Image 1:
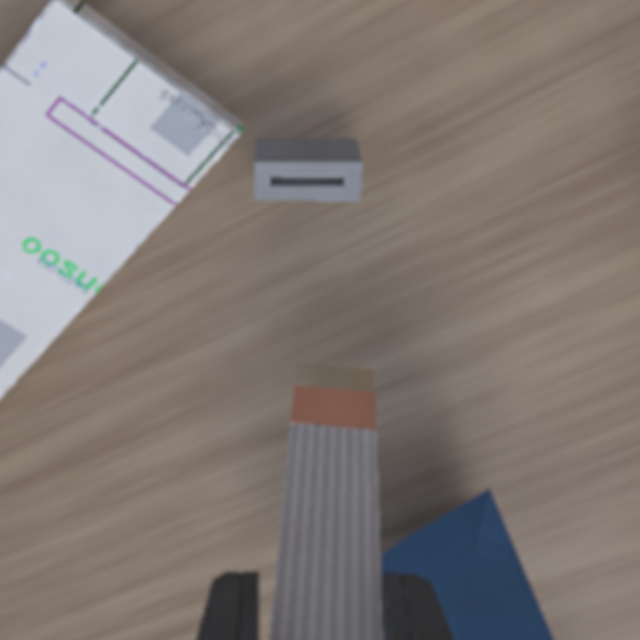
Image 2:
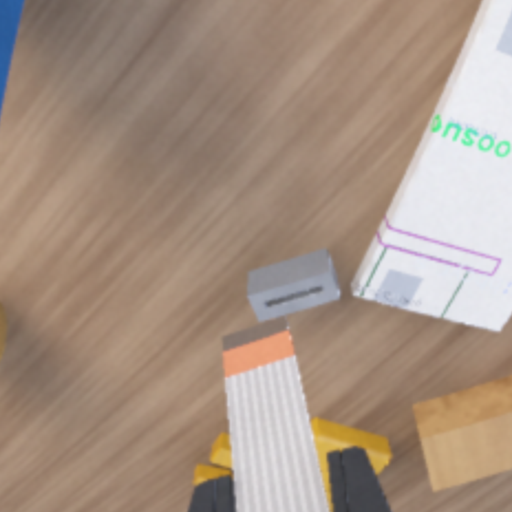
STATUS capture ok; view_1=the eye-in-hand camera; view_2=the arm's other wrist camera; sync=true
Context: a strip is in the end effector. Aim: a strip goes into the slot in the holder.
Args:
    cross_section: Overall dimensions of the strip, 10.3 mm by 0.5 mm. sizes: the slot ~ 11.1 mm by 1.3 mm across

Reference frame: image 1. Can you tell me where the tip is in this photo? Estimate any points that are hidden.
[335, 367]

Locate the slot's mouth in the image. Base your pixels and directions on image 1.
[308, 181]

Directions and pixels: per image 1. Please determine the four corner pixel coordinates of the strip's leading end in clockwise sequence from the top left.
[296, 363], [374, 369], [374, 372], [296, 366]

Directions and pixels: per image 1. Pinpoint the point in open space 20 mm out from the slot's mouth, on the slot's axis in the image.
[314, 256]

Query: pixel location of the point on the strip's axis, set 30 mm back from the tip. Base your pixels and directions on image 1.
[327, 590]

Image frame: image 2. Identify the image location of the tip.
[254, 327]

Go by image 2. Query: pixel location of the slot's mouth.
[294, 297]

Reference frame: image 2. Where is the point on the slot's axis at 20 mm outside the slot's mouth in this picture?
[299, 366]

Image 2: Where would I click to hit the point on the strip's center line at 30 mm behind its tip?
[275, 470]

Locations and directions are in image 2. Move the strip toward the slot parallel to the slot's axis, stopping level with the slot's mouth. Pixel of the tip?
[254, 243]

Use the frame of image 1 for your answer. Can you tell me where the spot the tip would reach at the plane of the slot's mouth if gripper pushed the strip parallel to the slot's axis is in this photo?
[323, 258]

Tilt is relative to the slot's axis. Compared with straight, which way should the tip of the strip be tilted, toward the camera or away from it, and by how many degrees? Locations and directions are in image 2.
Toward the camera, 2°

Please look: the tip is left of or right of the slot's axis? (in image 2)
Left

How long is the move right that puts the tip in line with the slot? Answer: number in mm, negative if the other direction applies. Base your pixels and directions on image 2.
+6.9

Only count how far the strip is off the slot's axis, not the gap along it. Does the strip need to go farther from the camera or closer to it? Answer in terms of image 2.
Farther from the camera, by 12.7 mm.

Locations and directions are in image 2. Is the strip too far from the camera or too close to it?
Too close to the camera, by 12.7 mm.

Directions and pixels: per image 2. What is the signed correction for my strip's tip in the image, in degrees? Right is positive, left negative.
5°
